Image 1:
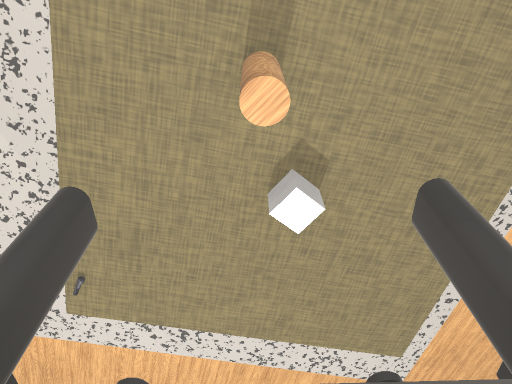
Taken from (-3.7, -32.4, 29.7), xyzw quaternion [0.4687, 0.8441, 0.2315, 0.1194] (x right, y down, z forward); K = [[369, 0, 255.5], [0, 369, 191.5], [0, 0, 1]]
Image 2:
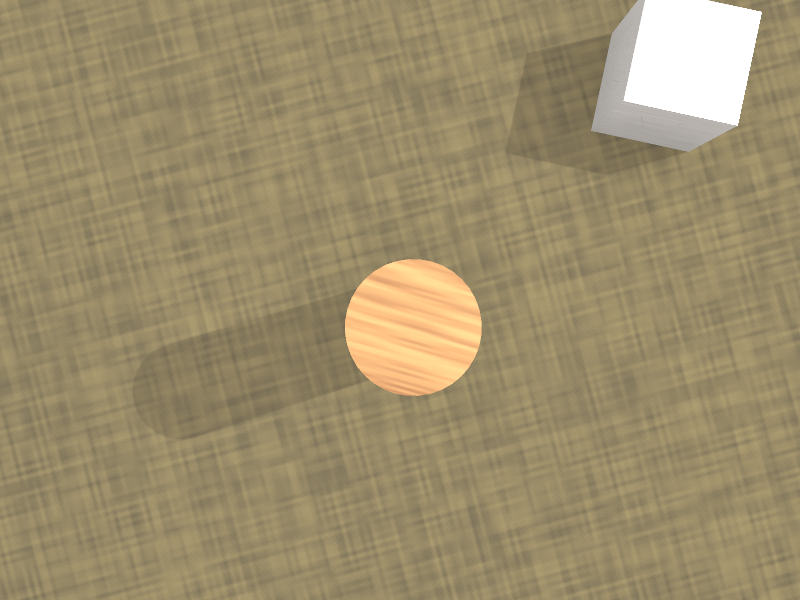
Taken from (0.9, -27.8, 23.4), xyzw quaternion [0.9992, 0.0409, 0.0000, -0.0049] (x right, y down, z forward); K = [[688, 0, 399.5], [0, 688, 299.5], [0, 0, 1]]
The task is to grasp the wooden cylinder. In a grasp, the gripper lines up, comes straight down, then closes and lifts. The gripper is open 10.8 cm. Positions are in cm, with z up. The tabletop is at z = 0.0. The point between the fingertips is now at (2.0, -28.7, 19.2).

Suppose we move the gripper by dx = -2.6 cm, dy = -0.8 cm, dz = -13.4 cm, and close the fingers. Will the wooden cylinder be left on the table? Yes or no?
Yes

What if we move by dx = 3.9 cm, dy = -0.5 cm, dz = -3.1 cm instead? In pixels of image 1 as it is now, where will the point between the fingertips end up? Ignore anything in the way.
(197, 228)

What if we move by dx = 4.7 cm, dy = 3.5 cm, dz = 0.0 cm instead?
(265, 326)

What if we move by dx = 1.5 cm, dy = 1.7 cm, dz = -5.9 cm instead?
(266, 180)

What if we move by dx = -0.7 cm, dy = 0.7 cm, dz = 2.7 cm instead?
(293, 255)
